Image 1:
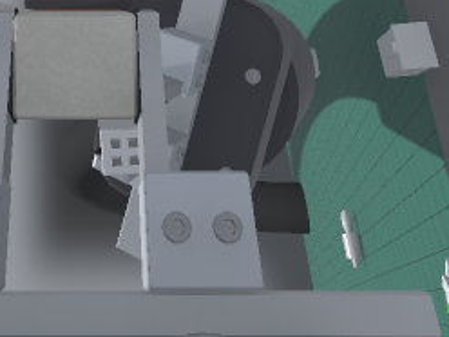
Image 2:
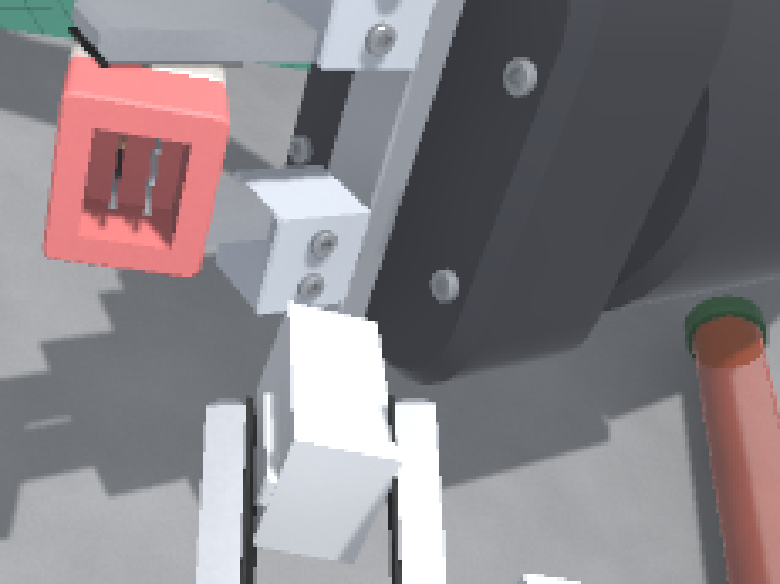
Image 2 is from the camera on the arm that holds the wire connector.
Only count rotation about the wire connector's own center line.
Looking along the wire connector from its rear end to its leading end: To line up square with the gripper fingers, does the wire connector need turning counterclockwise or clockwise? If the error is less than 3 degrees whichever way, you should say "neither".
Counterclockwise
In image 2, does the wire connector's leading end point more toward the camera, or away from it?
Away
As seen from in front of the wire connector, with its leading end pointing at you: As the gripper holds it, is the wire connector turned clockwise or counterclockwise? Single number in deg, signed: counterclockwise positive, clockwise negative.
18.9
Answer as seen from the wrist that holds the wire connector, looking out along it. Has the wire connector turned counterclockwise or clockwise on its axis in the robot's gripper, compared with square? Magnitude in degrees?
Clockwise, 18.9 degrees
